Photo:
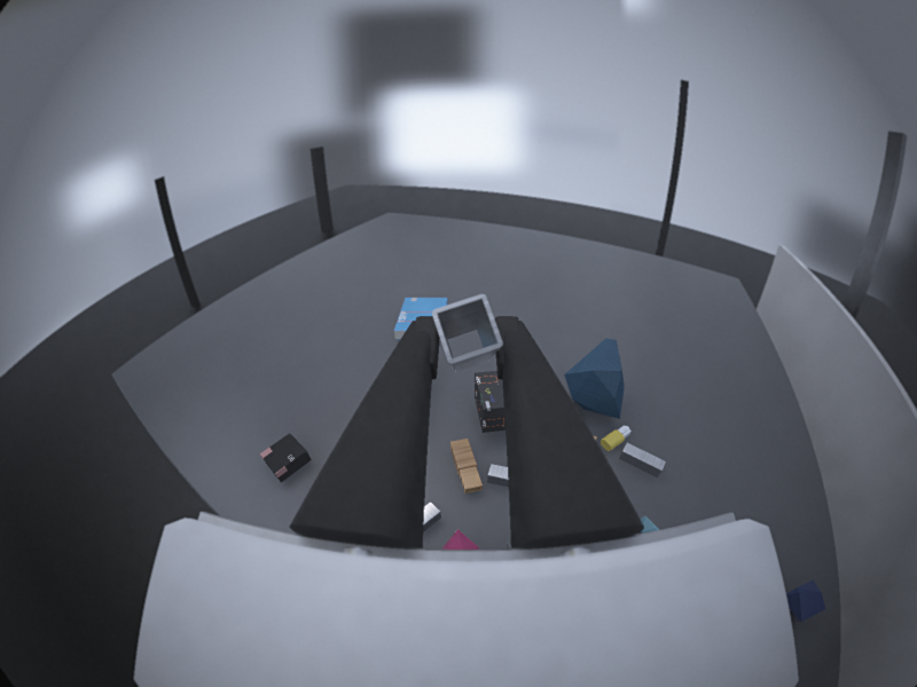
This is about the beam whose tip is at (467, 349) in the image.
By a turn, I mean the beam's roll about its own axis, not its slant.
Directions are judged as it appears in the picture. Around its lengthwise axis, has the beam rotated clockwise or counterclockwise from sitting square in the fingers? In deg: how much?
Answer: counterclockwise, 19 degrees

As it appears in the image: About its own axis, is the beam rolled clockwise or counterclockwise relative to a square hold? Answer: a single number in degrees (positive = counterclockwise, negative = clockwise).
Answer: 19
